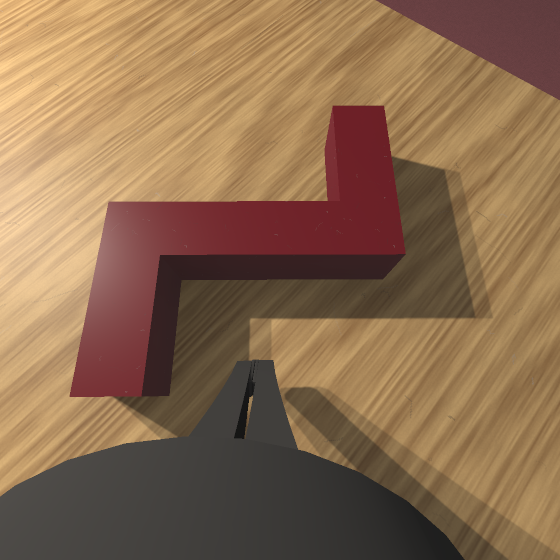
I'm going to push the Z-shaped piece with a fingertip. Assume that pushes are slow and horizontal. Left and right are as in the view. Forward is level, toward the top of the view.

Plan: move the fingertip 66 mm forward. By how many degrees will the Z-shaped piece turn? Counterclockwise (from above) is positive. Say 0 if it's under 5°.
0
